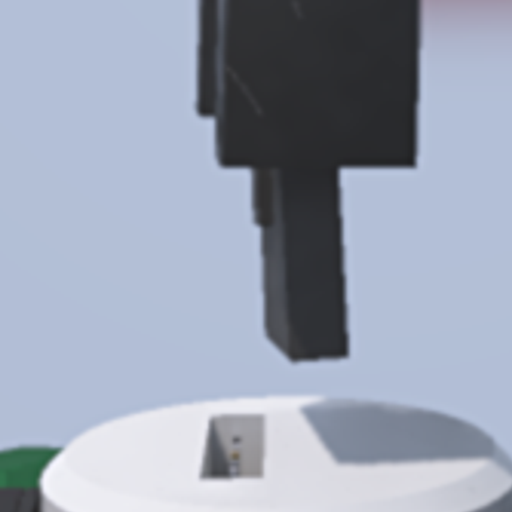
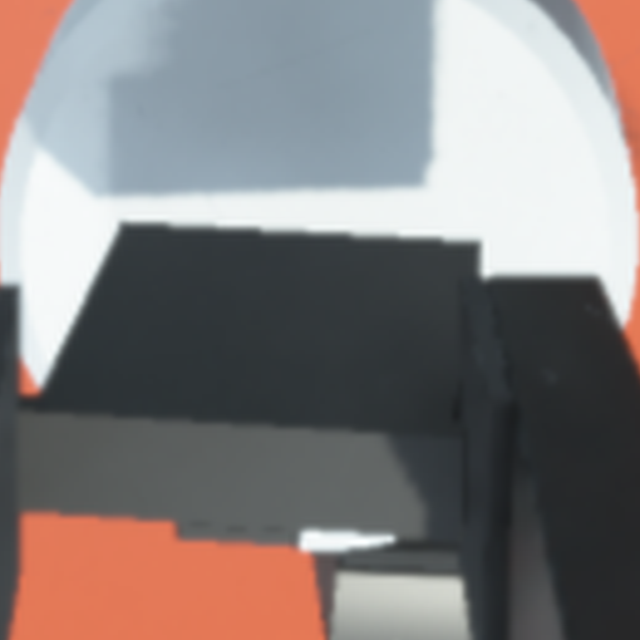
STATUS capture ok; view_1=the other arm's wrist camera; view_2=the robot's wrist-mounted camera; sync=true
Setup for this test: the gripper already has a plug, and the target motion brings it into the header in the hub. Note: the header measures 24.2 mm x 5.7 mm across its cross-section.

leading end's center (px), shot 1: (304, 348)
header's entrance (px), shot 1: (234, 444)
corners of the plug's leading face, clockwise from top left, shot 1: (264, 339), (317, 335), (350, 359), (289, 363)
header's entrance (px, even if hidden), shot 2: (296, 309)
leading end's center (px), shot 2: (301, 268)
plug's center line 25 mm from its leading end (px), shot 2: (237, 468)
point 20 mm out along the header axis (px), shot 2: (280, 451)
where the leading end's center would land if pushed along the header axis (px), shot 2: (307, 214)
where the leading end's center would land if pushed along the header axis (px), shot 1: (305, 442)

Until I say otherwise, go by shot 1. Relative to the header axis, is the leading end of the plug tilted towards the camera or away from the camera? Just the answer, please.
towards

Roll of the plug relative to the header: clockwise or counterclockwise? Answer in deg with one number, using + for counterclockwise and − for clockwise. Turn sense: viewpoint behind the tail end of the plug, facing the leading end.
5.8

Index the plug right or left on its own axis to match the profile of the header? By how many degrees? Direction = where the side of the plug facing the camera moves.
left, 5.8°

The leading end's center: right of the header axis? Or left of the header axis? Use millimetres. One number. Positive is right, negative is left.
6.7

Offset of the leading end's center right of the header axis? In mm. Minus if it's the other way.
6.7
